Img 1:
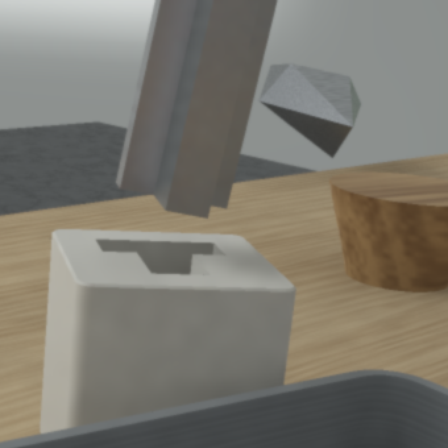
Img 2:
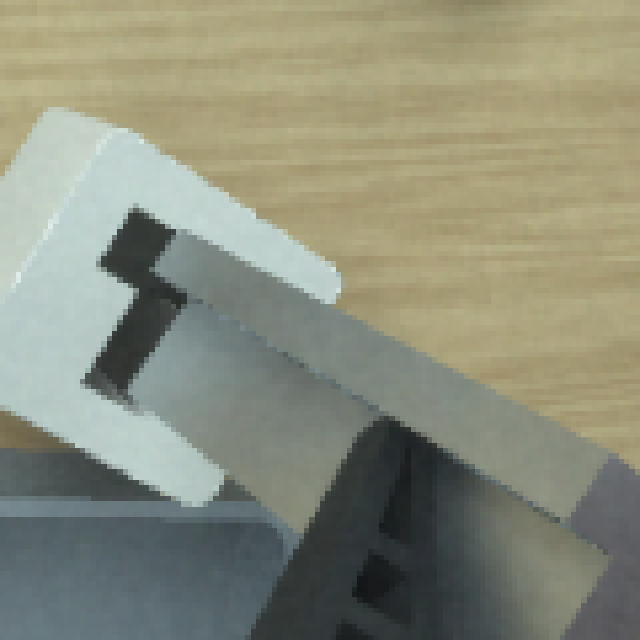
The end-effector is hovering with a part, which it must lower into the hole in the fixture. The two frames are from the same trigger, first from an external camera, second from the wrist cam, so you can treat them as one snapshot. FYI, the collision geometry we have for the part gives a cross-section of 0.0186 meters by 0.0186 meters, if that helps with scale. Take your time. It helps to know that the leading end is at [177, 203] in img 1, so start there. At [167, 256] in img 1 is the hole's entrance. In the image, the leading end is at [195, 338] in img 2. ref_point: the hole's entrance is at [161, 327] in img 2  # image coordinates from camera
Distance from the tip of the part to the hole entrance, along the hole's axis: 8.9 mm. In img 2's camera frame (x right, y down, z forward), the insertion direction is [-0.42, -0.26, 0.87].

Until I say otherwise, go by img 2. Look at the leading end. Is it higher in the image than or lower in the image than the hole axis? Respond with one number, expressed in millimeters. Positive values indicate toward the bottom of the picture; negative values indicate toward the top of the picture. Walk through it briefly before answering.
Leading end at [195, 338], hole at [161, 327]
Gap along the axis ≈ 8.9 mm
Pushed straight in, it lands at [174, 323]
Its miss has a component of 3.1 px toward the top of the picture
Scale that way ≈ 8.18 px/mm
Offset = 3.1 / 8.18 = 0.4 mm
Final answer: -0.4

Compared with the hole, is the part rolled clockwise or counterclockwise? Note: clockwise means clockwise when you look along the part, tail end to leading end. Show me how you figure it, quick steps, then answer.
Across its leading end, its midline runs from [149, 406] to [241, 271]
Matched to the hole, that would run from [152, 408] to [237, 269]
So it's rolled about 3° clockwise
Final answer: clockwise

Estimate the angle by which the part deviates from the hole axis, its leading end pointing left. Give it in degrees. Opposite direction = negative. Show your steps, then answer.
Leading end at [195, 338]
50 mm back along its center line: [422, 489]
If it were straight, that would be at [360, 462]
The difference has a component of 64.6 px right
At about 10.84 px/mm, that's 64.6 / 10.84 = 6.0 mm
Its tail end leans asin(6.0 / 50) = 7° that way, so its leading end points left
Final answer: 7

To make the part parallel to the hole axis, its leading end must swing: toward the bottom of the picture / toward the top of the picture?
down
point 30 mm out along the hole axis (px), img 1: [184, 73]
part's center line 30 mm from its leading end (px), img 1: [219, 18]
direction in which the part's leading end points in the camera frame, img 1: [-0.20, 0.93, 0.29]
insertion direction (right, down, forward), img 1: [-0.07, 0.94, 0.33]
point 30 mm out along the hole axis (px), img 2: [237, 387]
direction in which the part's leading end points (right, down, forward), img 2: [-0.52, -0.31, 0.79]
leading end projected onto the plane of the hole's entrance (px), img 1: [172, 255]

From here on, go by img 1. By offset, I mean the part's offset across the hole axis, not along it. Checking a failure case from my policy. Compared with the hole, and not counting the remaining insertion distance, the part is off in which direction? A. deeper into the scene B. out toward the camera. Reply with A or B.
A

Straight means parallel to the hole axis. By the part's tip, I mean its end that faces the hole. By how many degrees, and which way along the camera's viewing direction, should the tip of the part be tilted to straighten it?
3° away from the camera
